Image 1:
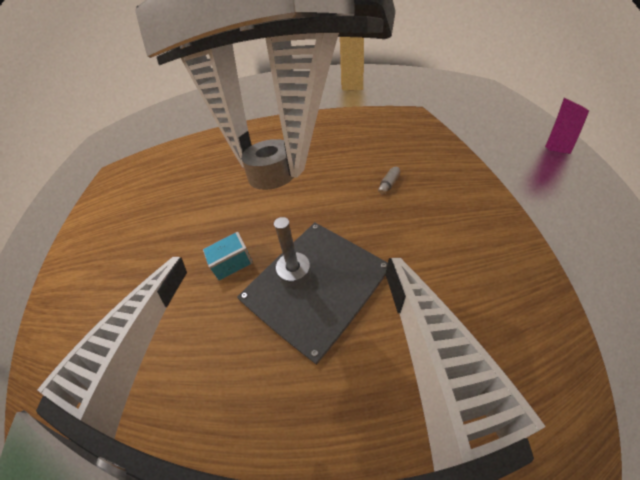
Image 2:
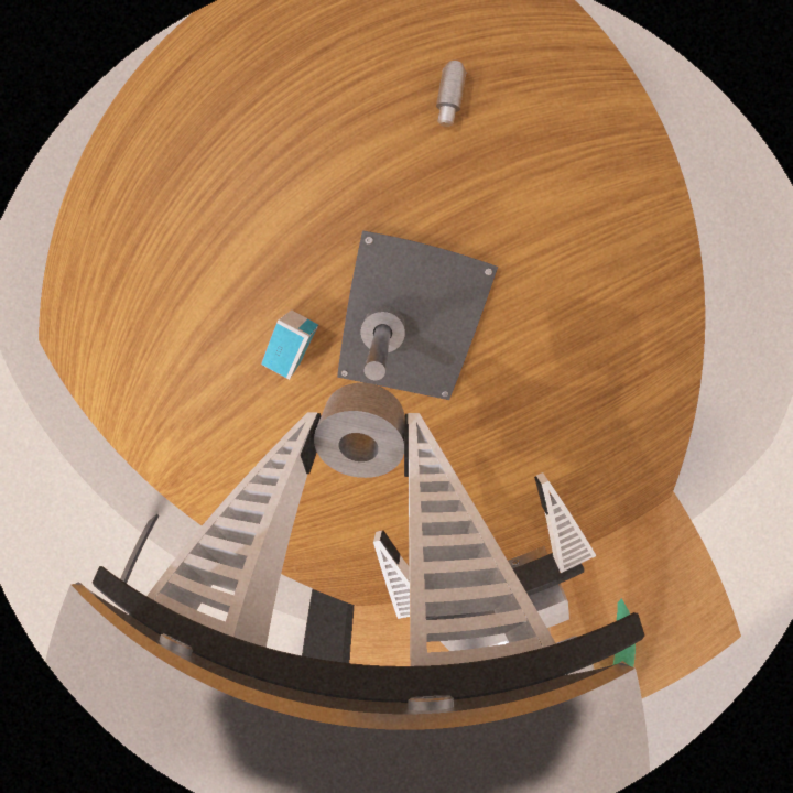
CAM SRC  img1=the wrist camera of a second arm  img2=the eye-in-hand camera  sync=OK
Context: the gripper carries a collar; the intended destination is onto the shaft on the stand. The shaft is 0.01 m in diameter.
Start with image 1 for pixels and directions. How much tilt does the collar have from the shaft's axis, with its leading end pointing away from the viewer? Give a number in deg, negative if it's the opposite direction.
0
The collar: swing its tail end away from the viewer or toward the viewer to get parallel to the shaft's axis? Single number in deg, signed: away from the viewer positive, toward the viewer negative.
0
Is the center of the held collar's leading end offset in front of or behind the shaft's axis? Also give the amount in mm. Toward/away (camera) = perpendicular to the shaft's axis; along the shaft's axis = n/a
Behind, 2 mm
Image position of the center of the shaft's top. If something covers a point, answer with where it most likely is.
(281, 222)
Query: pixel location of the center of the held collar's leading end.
(271, 174)
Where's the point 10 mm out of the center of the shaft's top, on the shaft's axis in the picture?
(278, 211)
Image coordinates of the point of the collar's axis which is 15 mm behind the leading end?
(266, 152)
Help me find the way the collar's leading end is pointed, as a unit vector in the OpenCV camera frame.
[0.07, 0.61, 0.79]
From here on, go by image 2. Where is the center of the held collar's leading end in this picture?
(364, 417)
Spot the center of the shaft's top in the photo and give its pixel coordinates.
(374, 371)
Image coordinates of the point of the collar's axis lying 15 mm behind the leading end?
(358, 447)
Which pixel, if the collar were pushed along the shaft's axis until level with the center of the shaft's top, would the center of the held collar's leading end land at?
(374, 367)
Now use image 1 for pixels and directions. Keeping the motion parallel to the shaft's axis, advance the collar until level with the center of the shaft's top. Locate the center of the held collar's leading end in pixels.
(282, 220)
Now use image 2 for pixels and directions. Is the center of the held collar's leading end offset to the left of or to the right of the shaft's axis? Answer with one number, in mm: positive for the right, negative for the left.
0
